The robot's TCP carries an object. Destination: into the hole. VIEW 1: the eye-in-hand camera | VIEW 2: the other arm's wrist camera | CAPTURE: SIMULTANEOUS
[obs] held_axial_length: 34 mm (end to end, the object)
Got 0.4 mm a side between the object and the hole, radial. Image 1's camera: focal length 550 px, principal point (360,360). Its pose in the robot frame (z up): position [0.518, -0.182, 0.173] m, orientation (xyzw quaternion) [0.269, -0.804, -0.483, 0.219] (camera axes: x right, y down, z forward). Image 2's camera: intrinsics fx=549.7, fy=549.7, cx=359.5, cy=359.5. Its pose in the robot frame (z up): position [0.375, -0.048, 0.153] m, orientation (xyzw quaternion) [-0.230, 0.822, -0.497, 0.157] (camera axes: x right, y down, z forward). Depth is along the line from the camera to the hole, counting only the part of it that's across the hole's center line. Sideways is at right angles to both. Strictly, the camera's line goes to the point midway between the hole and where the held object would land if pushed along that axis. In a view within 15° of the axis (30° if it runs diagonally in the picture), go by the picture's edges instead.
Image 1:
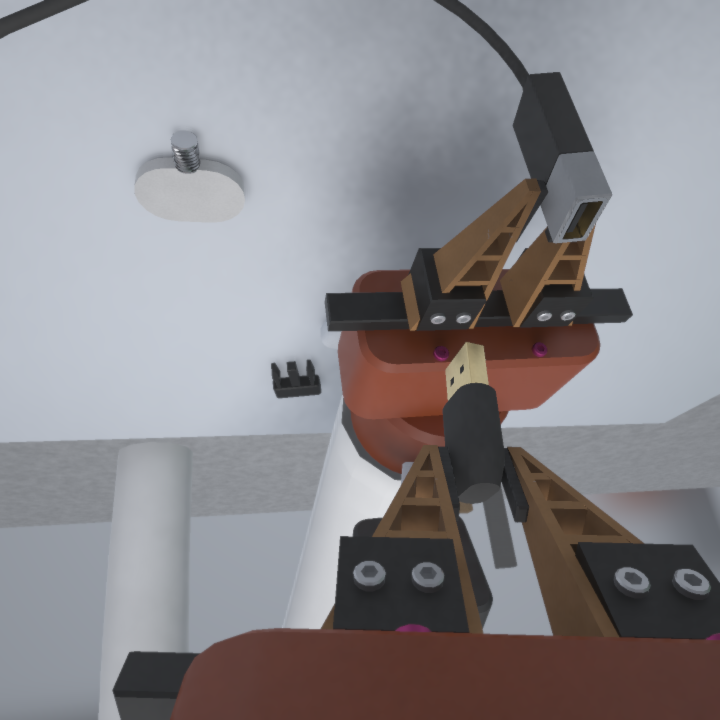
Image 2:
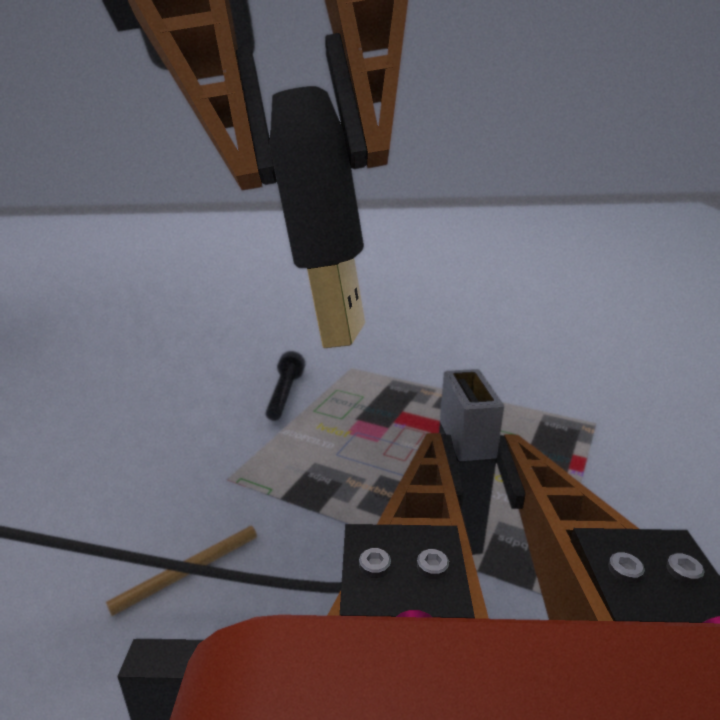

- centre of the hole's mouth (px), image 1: (581,220)
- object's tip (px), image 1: (463,357)
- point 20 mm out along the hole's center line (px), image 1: (610,294)
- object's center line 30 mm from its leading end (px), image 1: (476,473)
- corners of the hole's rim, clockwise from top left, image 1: (581,202), (604,200), (582,237), (561,239)
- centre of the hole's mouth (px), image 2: (472,386)
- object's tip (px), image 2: (345,335)
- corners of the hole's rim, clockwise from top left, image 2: (452,373), (475,371), (495,401), (470,403)
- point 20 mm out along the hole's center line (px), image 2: (482,296)
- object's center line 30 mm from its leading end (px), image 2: (307,128)
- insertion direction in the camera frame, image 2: [0.00, 0.89, 0.45]
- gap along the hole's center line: 22.0 mm
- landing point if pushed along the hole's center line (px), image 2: (346,452)
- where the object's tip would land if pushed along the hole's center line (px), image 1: (446,281)
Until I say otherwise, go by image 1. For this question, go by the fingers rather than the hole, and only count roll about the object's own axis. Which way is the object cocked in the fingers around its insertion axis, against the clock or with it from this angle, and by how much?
With the clock, 17°
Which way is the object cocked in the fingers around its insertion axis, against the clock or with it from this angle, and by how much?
With the clock, 17°
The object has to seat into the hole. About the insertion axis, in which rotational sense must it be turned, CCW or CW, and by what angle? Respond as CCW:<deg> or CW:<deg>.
CCW:17
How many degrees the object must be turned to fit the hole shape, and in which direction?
17° counterclockwise
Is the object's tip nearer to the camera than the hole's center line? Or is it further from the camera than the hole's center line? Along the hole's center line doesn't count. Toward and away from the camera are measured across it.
further
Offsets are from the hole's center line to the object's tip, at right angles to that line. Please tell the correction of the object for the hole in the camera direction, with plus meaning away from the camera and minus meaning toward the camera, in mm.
-6.2 mm
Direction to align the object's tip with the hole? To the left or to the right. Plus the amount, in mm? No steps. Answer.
right, 34.1 mm
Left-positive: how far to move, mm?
-34.1 mm
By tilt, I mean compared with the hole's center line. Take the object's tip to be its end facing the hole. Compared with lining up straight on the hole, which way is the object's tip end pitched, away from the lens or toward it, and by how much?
Away from the lens, 13°
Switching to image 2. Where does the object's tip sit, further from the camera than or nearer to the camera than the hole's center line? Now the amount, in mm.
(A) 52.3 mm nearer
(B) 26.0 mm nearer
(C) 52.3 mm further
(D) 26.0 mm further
B
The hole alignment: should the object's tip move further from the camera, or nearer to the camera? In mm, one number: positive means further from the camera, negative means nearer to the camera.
26.0
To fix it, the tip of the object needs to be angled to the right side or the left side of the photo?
It needs to be angled to the left side.
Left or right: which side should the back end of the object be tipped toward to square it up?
Right
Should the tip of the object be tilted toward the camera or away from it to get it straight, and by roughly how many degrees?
Away from the camera, 8°
